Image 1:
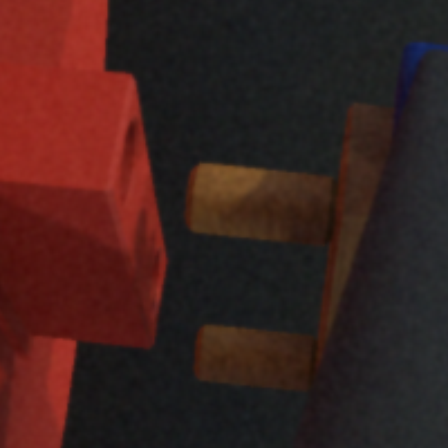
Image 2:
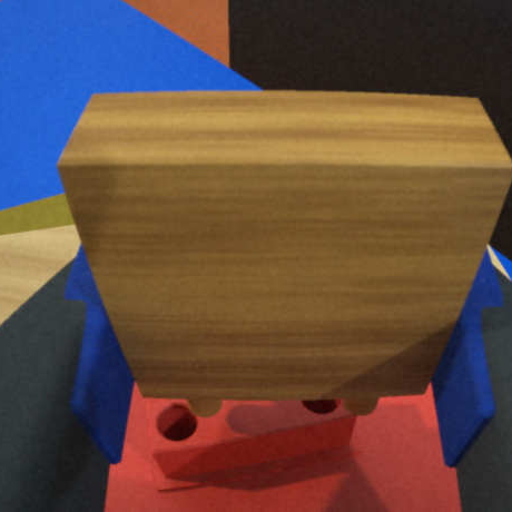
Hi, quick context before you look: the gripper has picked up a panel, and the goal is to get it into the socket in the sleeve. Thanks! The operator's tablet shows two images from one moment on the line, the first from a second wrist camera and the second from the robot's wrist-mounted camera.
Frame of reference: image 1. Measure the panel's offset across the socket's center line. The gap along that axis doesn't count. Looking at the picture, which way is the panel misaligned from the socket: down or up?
Down
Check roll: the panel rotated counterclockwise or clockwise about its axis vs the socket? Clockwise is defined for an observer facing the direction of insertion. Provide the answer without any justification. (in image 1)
Clockwise
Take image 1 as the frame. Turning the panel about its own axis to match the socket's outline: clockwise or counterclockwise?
Counterclockwise
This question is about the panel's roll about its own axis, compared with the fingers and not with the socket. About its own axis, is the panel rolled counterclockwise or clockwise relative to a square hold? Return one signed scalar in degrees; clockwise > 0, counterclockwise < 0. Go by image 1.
-1
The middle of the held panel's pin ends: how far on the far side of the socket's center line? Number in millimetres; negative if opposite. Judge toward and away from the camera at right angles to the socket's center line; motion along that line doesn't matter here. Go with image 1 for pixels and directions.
+3.8
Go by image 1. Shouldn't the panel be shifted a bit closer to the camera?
Yes
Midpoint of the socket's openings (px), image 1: (144, 231)
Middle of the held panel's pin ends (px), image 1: (193, 282)
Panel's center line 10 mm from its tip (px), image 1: (302, 293)
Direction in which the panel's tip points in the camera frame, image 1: [-0.98, -0.10, -0.15]
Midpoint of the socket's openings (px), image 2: (250, 409)
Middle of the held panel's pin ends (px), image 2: (283, 404)
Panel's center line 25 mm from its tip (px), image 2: (283, 313)
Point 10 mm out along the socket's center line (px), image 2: (247, 381)
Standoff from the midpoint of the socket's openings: 4.4 mm
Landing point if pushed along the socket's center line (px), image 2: (282, 415)
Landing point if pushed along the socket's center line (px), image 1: (145, 277)
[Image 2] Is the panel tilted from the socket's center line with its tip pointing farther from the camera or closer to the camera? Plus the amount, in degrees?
0°
